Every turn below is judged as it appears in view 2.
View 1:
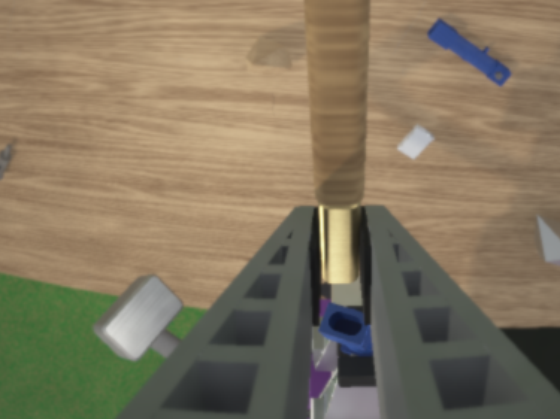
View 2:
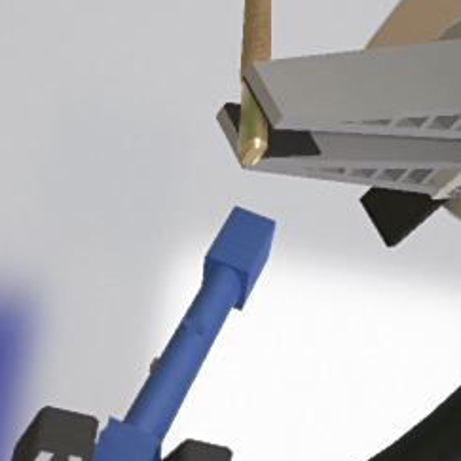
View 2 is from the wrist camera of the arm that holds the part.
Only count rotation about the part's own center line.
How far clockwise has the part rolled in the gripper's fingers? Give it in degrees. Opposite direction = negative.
-23
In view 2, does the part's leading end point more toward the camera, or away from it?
Away
